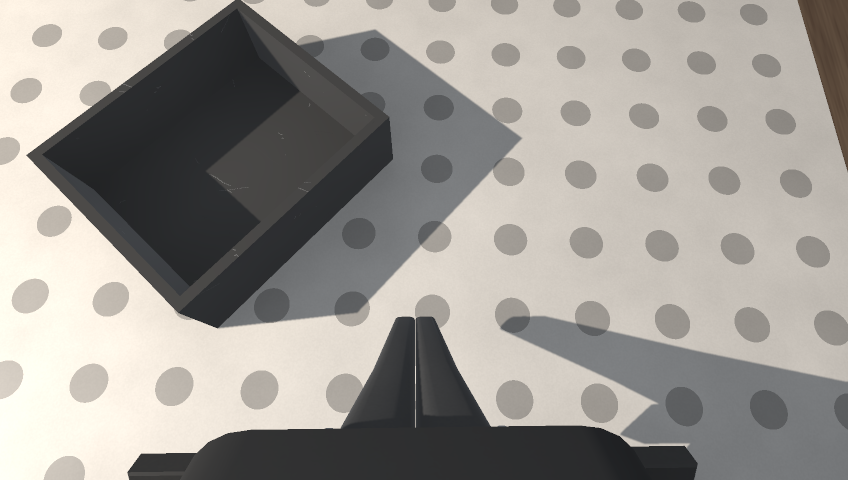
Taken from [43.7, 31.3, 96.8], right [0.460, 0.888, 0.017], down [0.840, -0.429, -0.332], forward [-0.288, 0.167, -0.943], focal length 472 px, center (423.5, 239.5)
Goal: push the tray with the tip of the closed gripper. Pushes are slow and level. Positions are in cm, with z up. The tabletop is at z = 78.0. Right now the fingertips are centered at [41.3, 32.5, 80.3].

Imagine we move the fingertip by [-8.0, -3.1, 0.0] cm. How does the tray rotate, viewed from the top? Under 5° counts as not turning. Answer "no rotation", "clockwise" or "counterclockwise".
no rotation

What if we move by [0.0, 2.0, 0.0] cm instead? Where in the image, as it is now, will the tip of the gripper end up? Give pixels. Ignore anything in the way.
[464, 296]

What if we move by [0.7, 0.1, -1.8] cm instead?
[425, 347]

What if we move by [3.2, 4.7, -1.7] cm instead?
[563, 347]

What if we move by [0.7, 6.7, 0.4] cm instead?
[589, 251]
